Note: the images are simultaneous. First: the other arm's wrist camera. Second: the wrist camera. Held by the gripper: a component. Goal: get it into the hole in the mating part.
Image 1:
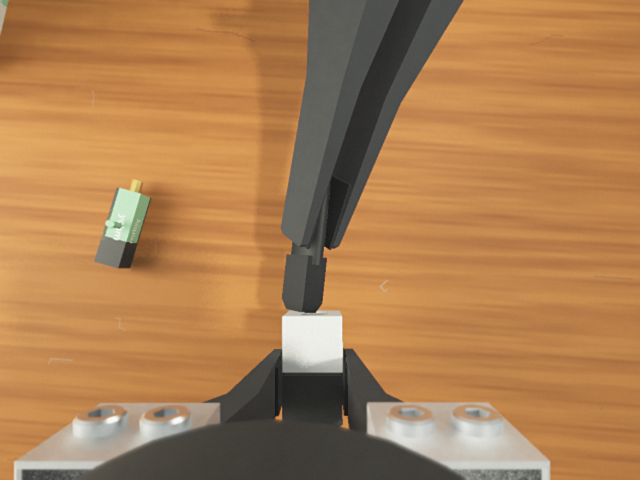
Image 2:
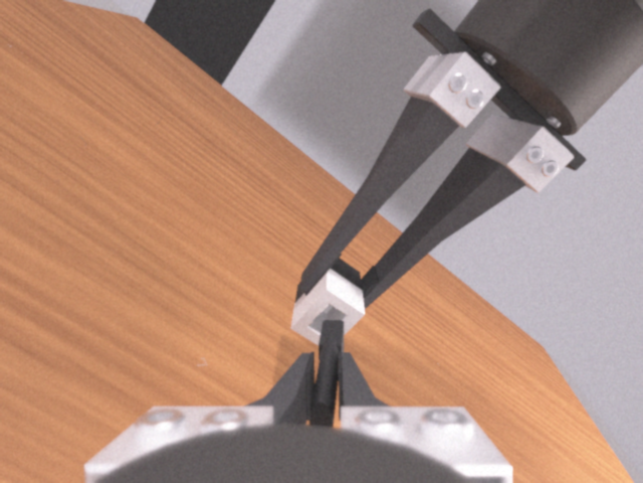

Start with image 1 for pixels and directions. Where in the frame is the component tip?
(300, 310)

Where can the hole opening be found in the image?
(313, 313)

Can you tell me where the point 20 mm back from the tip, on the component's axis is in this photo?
(306, 256)

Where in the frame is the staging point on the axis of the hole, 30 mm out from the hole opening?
(313, 231)

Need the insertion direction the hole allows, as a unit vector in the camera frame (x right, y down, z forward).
[0.00, 1.00, -0.07]

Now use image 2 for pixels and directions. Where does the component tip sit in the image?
(334, 330)

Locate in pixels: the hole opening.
(327, 321)

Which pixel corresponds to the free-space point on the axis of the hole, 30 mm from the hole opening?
(325, 373)

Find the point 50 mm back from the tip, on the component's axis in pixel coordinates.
(321, 421)

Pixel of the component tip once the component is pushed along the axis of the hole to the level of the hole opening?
(334, 329)

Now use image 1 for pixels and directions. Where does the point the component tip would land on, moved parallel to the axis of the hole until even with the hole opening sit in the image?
(300, 313)

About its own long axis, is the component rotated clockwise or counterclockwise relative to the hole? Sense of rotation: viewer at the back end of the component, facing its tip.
Counterclockwise

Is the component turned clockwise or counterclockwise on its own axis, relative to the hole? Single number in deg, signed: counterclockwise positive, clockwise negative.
+39

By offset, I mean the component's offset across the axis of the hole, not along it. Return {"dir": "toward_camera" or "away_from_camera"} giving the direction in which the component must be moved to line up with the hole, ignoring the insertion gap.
{"dir": "toward_camera"}

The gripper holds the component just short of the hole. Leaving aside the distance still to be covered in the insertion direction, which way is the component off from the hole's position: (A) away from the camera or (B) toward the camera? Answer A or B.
A

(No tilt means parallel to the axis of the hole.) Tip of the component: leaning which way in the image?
Left
